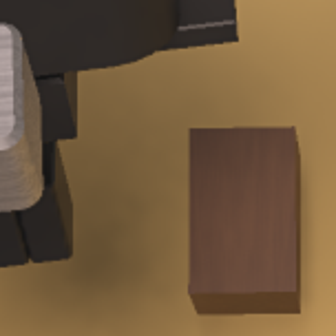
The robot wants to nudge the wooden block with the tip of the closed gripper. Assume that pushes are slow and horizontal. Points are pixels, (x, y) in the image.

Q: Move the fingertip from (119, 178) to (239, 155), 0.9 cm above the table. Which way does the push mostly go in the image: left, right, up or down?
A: right

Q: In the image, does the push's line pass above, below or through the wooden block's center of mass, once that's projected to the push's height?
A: Above it

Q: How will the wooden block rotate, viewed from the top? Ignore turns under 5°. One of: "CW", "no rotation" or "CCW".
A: CW
